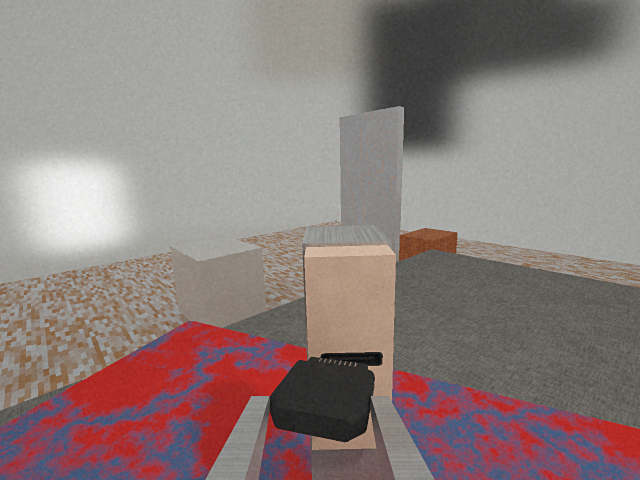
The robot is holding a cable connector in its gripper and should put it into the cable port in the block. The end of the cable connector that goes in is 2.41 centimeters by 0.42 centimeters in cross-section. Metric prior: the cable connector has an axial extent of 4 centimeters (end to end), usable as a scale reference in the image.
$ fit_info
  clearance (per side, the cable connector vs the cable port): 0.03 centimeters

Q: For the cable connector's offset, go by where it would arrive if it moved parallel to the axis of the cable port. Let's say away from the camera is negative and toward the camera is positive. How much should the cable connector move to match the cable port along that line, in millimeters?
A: -2 mm
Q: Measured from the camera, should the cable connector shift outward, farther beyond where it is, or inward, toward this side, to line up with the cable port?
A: Outward
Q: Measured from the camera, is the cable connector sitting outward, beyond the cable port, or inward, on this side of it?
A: Inward
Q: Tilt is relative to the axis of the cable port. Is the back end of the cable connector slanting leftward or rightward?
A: It slants leftward.
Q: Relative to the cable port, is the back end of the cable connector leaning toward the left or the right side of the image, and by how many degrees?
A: Toward the left side, 13 degrees
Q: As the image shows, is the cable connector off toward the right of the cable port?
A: No
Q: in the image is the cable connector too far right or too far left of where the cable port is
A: too far left
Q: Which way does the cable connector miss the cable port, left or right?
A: left
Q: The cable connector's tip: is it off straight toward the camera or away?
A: Away, by 12°.
